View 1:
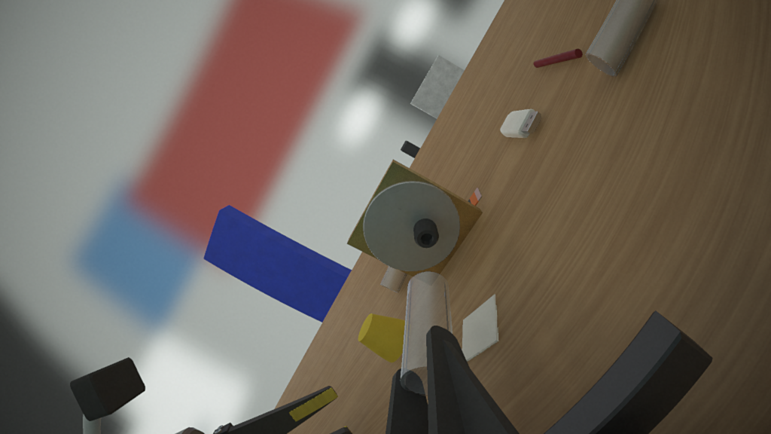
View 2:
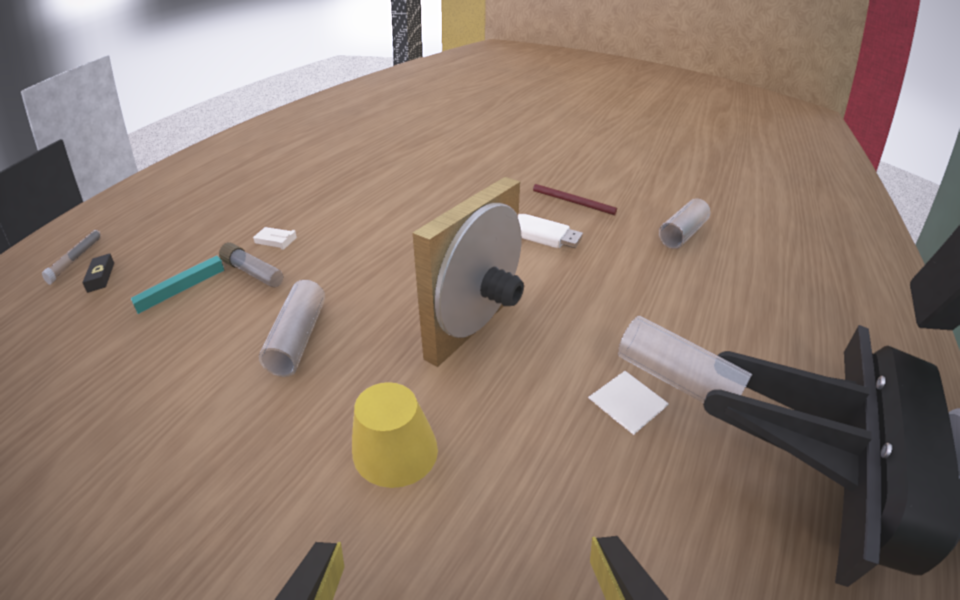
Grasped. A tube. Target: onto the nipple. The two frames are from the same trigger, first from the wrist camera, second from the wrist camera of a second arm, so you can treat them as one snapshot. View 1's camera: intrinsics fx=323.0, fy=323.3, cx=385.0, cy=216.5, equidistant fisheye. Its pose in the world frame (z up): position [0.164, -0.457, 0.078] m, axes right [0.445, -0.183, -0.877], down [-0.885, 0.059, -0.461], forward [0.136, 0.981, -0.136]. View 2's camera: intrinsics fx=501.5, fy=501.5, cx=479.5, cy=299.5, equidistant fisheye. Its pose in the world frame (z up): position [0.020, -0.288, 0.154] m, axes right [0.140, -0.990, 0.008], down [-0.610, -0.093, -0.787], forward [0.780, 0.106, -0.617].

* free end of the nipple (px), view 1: x=426, y=239
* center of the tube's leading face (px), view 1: x=428, y=287
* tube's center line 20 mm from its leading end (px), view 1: x=428, y=320
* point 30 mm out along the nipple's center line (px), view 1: x=431, y=265
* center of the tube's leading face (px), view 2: x=629, y=336
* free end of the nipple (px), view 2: x=517, y=293
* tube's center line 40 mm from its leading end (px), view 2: x=721, y=385
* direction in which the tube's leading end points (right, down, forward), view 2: [-0.74, -0.42, 0.53]
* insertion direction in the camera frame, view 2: [-0.81, -0.36, 0.45]
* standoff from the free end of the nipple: 51.2 mm
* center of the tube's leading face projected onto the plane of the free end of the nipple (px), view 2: x=516, y=288
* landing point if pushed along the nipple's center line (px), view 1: x=421, y=237
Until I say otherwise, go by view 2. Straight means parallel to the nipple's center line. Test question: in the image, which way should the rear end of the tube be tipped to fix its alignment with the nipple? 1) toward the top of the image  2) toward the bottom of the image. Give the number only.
1
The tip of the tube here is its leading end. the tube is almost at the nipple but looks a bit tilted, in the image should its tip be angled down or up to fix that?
its tip should be angled down.
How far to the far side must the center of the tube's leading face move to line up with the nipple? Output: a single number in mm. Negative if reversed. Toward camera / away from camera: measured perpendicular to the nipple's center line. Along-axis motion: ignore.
2.7
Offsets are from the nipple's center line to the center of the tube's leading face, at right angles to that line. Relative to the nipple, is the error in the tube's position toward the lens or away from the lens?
Toward the lens
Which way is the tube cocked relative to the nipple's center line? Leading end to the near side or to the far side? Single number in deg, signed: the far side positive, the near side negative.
5
